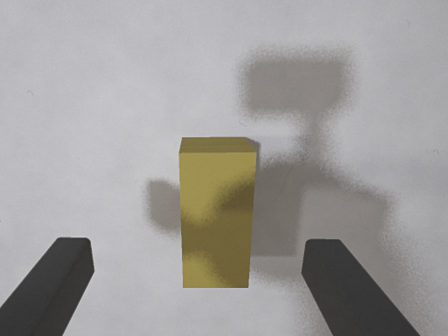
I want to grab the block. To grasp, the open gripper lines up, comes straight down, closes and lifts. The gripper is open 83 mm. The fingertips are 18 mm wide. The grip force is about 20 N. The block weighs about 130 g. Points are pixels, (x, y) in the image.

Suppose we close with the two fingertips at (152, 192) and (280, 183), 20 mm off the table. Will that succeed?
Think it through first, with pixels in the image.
Way in: clear.
The fingers overlap it by 16 mm from their tips.
Width at the pads: 43 mm
Once gripped, the pads press on it head-on.
Weight: about 130 g
Center of mass: (214, 211), 18 mm horizontally from the middle of where it's gripped
The pads can hold that.
Answer: Yes
